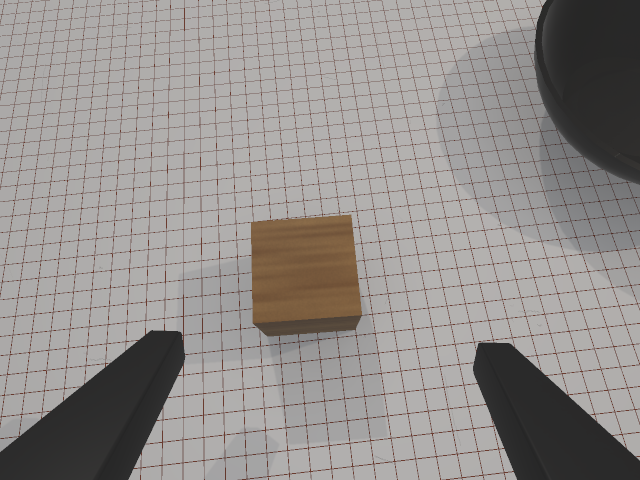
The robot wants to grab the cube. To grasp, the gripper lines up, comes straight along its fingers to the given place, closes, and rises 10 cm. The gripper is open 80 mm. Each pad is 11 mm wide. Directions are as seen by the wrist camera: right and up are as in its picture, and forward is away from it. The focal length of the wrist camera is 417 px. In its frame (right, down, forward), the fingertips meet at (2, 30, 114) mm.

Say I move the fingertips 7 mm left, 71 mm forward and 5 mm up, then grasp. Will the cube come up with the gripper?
Yes.

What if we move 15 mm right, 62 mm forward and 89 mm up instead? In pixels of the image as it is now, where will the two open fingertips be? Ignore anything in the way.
(267, 98) and (456, 102)

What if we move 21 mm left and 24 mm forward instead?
(144, 326) and (384, 335)
